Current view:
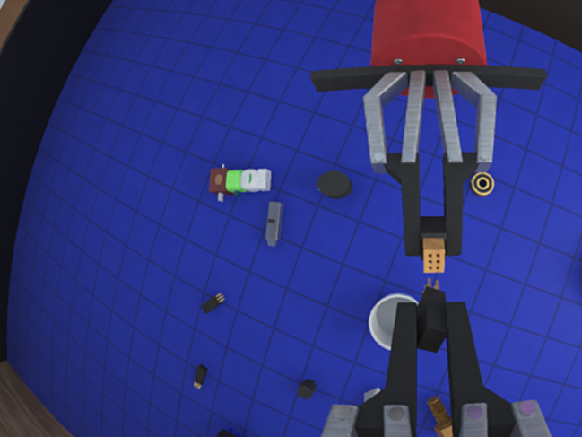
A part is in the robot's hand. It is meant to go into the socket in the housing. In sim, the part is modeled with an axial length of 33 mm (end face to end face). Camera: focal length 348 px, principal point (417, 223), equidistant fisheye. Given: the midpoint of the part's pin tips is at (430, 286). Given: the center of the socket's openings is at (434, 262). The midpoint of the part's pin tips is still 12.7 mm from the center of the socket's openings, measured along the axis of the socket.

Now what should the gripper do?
Tilt the part's rear end 6 degrees further from the camera, pivoting on its leading end. Roll it 21 degrees anticlockwise, as seen from its rear end. Shift the part 2.2 mm to the right and 3.7 mm nearer to the camera. Then slide it straight in.
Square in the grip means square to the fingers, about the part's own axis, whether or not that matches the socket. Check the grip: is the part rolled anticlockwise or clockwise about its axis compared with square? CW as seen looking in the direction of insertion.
Clockwise
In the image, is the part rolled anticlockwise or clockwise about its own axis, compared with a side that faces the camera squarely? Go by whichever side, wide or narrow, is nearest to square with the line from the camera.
Clockwise
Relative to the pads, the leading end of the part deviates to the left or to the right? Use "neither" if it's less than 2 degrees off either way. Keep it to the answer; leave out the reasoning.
neither
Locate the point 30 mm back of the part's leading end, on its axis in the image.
(432, 334)
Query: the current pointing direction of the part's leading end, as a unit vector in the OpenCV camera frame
[0.01, -0.41, 0.91]
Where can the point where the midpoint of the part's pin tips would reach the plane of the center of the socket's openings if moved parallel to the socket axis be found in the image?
(429, 268)
